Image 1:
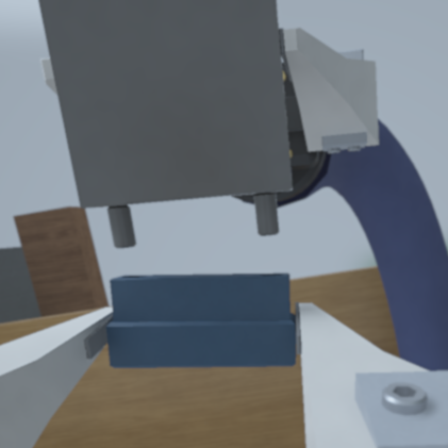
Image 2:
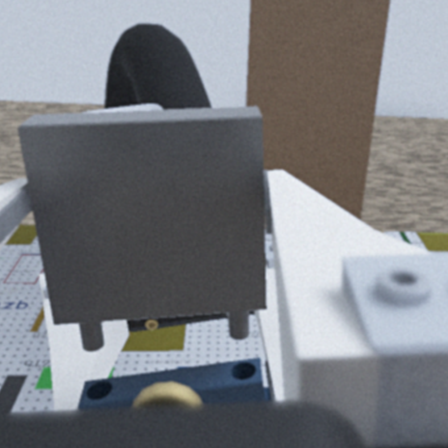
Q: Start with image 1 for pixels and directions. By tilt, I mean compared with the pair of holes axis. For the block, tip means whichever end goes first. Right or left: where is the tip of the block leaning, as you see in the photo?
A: right
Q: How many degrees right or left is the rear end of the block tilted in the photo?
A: 5° left.
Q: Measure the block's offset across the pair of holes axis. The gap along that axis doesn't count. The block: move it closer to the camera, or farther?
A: Farther
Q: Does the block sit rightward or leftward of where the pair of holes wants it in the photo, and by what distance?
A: Leftward, 1.0 mm
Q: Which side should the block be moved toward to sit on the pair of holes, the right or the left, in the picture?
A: right
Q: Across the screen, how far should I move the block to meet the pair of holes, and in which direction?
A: 1.0 mm to the right
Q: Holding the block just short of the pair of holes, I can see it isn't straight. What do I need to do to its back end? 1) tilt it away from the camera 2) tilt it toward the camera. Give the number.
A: 1
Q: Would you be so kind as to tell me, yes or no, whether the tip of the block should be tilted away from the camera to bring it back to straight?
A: No
